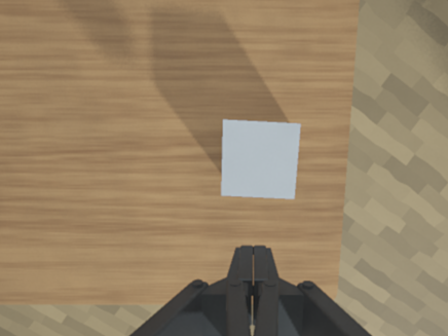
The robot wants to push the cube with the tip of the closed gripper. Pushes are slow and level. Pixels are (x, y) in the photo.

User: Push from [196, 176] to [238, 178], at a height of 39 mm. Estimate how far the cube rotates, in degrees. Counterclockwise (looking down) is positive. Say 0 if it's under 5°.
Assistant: 12
